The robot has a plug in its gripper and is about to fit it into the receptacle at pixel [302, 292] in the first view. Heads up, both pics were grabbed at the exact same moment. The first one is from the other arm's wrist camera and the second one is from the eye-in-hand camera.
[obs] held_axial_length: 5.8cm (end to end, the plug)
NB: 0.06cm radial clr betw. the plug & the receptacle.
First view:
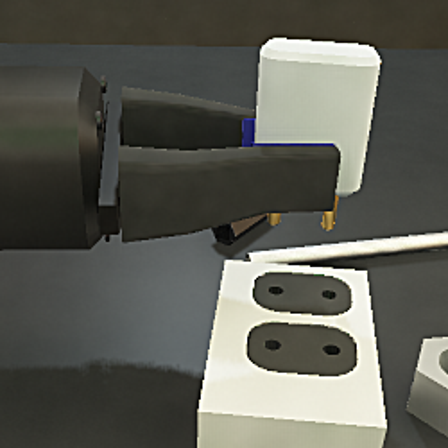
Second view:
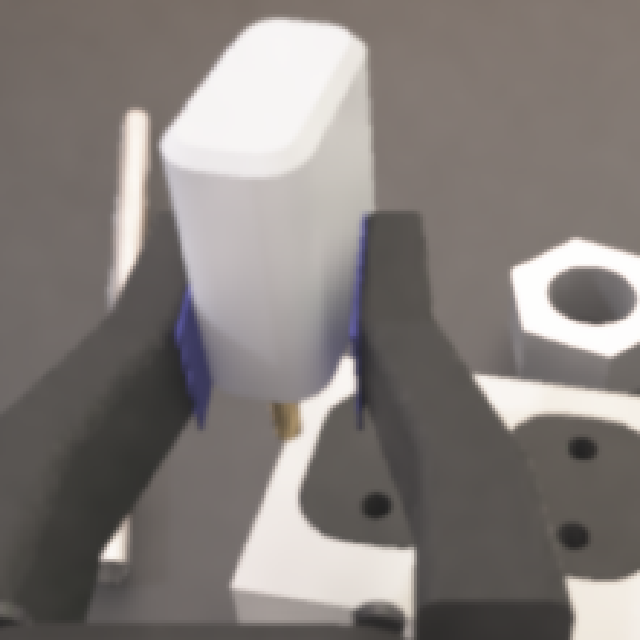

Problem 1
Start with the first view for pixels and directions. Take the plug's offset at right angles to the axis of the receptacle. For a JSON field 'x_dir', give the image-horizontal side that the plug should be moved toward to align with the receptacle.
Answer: right
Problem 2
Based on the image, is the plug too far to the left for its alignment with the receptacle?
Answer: Yes
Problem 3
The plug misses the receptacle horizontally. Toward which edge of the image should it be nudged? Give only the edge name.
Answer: right
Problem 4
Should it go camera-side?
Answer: Yes.
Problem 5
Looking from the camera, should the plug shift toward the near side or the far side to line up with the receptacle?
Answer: Near side
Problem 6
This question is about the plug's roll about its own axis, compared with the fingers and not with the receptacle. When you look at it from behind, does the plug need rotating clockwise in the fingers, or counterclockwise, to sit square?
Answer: counterclockwise
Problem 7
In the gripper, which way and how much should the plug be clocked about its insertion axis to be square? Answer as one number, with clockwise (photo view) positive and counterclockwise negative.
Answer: -12°
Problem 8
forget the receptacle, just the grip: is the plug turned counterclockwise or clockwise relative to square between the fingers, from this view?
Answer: clockwise
